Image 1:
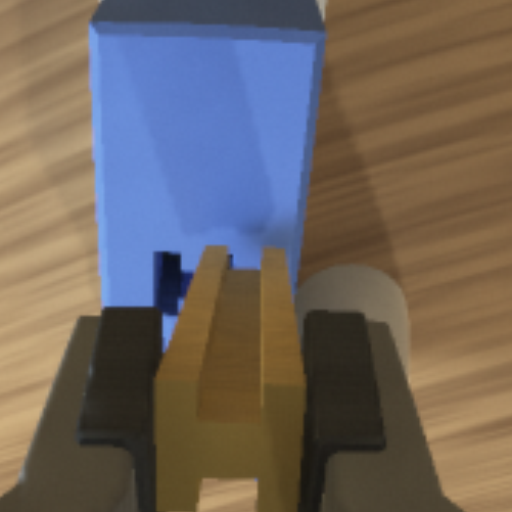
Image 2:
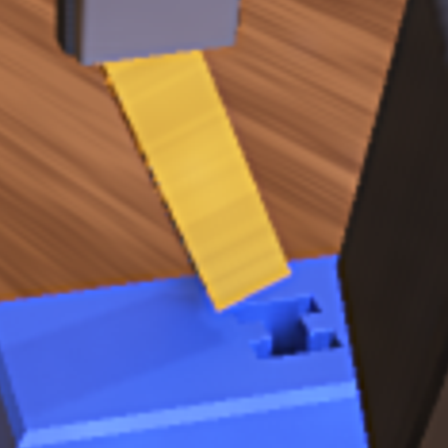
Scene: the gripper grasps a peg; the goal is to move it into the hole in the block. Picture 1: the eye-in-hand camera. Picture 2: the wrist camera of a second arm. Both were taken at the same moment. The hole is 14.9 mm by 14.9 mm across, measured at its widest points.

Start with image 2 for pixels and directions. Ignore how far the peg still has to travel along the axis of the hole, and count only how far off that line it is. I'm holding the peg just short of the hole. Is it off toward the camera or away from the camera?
It's off away from the camera.
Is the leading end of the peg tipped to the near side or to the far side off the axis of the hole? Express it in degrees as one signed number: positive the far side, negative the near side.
12
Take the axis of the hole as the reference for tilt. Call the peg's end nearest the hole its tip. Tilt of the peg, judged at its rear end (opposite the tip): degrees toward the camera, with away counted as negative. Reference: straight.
12°
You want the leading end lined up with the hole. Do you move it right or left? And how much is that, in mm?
Right, 8.7 mm
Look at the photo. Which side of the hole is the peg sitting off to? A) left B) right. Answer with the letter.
A
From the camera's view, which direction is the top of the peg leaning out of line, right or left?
Left
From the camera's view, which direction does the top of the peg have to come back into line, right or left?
Right
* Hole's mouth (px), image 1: (193, 286)
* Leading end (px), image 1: (243, 284)
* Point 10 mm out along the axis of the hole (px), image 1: (190, 318)
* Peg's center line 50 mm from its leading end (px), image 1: (235, 375)
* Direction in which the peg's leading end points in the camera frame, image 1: [0.05, -0.41, 0.91]
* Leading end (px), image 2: (239, 269)
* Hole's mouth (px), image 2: (285, 326)
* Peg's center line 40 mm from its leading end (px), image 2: (164, 97)
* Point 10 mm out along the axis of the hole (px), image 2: (290, 278)
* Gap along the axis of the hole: 6.5 mm
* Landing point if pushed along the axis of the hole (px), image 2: (236, 299)
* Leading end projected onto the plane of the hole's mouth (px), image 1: (243, 264)
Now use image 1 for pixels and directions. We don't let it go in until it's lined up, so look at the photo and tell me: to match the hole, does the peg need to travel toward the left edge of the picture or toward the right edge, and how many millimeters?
Toward the left edge, 9.3 mm
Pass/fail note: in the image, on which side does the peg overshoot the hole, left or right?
Right
